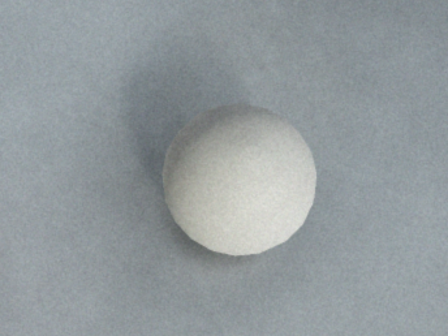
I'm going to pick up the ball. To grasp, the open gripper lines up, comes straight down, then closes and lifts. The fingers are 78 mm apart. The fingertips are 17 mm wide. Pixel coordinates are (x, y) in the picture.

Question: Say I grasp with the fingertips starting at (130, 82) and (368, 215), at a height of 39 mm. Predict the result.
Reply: It slips out of the fingers as they lift.
